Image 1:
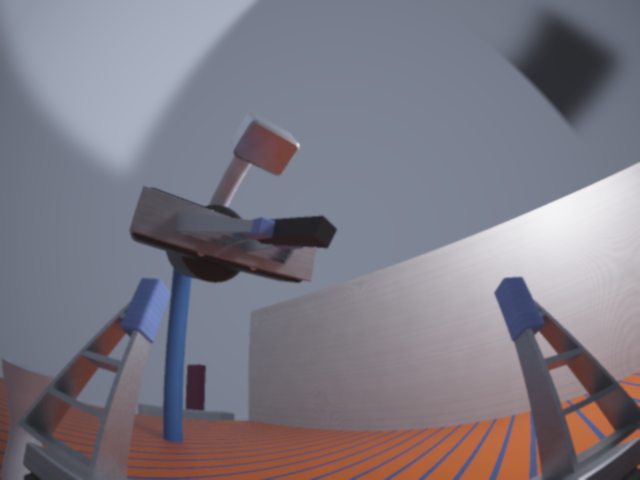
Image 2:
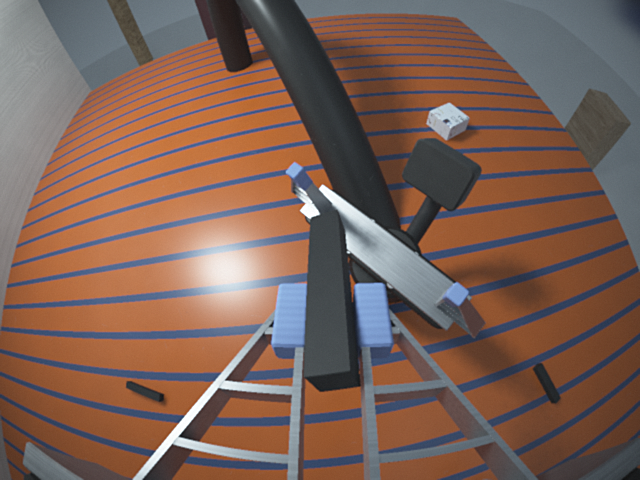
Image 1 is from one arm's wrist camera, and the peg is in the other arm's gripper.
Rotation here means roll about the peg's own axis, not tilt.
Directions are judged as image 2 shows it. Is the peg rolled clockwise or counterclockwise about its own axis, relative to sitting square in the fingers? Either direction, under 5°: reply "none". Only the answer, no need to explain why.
counterclockwise

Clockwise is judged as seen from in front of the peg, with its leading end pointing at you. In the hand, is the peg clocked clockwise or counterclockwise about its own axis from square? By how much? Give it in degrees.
clockwise, 17°

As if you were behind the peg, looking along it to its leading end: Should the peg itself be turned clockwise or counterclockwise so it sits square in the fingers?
clockwise
